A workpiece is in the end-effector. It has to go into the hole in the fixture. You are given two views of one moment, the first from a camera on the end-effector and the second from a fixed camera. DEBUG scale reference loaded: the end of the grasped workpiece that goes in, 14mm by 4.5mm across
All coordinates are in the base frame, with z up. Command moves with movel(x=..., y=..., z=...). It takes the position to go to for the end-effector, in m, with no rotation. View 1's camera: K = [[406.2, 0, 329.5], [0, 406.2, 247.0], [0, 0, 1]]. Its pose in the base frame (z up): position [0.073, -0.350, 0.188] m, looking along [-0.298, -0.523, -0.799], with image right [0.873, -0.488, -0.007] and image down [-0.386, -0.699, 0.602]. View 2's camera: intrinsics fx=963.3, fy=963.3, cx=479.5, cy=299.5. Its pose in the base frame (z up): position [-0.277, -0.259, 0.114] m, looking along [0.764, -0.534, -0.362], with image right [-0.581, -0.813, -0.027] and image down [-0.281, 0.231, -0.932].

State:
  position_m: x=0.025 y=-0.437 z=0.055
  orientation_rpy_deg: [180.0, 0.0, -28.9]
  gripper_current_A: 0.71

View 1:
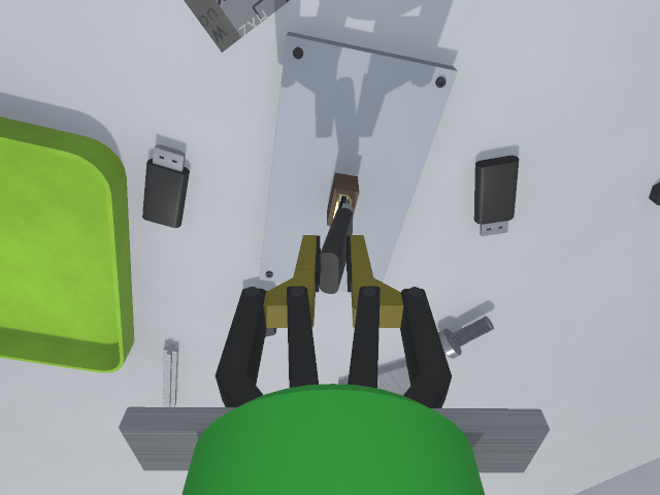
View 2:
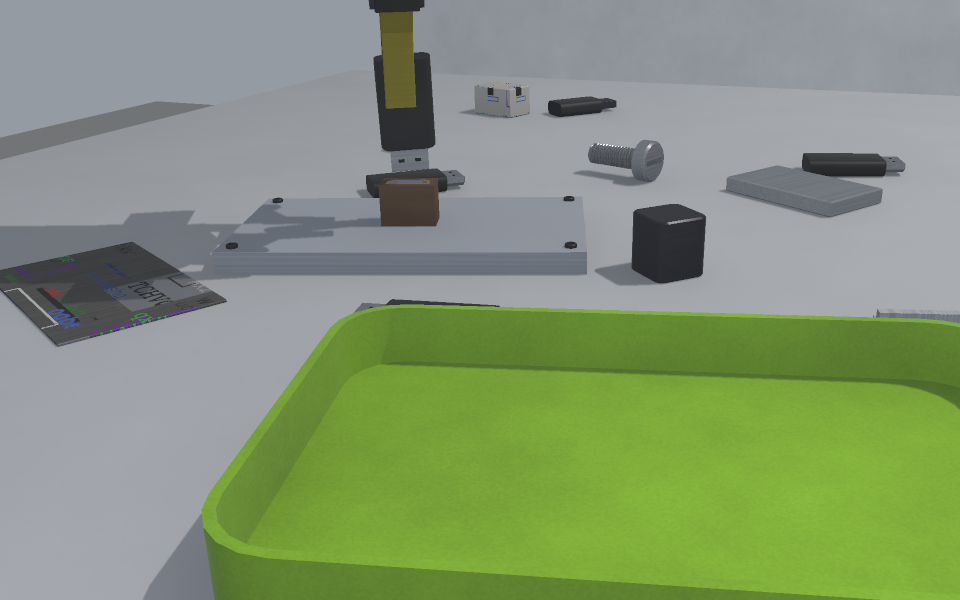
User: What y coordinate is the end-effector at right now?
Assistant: -0.437 m
